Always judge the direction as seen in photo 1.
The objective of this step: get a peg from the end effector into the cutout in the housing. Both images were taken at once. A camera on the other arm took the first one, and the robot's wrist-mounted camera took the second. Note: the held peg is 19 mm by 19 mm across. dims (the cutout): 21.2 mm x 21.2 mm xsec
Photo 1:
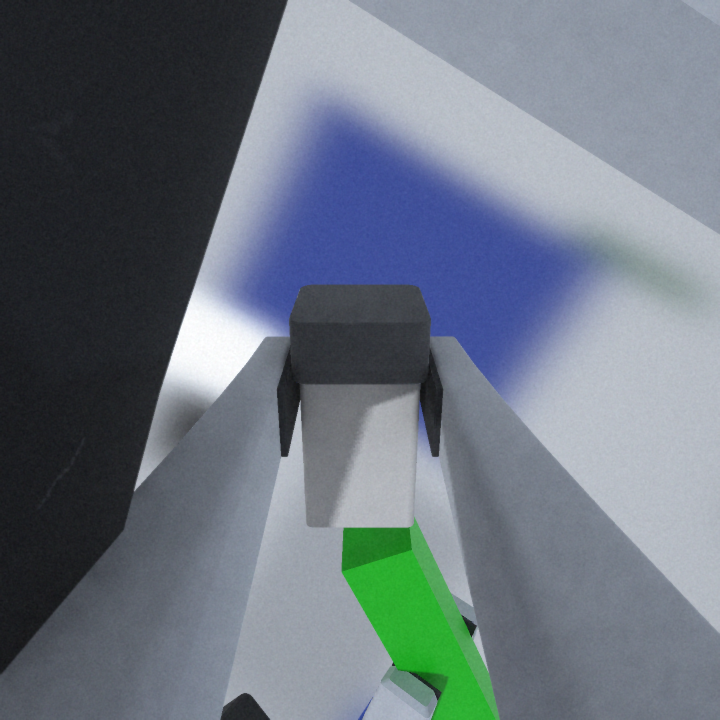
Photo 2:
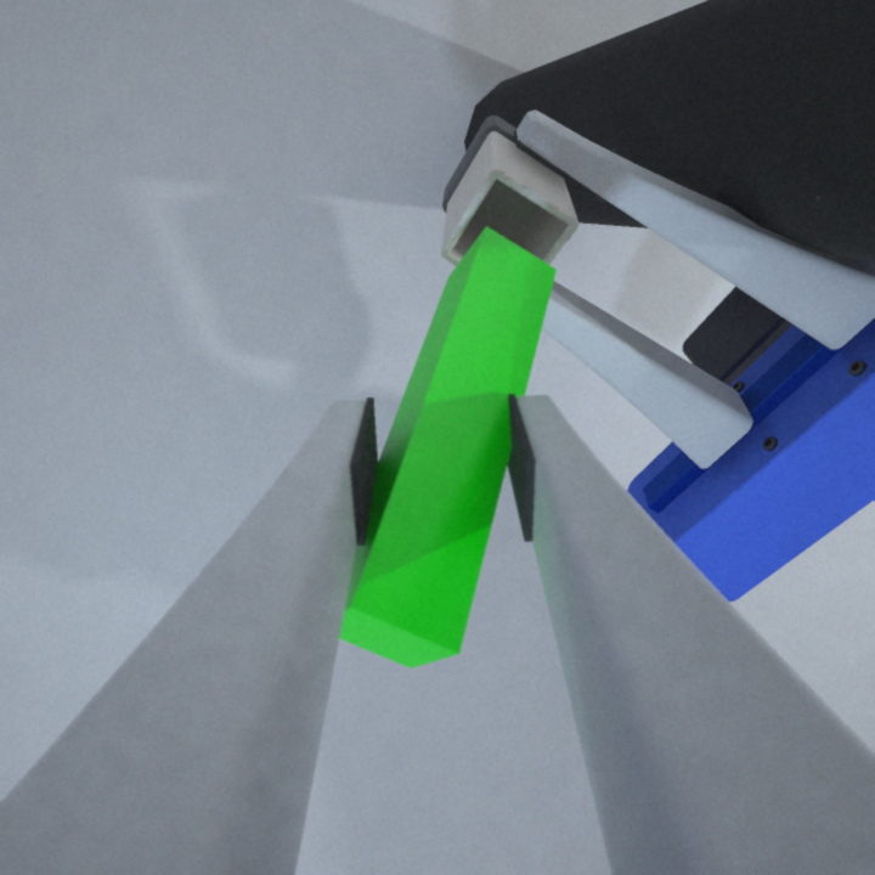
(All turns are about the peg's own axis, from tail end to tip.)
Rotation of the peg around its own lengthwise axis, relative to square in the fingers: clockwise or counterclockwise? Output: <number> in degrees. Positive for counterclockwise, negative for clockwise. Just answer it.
28
